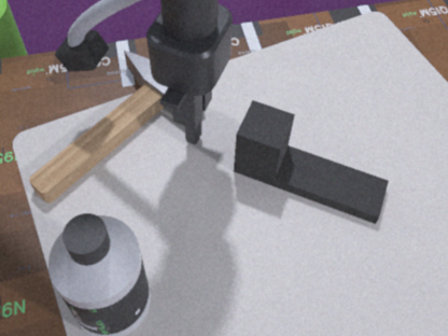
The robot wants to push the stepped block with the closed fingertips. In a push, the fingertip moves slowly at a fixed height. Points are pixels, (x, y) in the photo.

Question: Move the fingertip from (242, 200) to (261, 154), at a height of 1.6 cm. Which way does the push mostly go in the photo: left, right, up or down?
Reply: up

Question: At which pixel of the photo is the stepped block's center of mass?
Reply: (286, 157)

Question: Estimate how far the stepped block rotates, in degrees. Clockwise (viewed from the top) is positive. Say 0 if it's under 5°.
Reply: 26
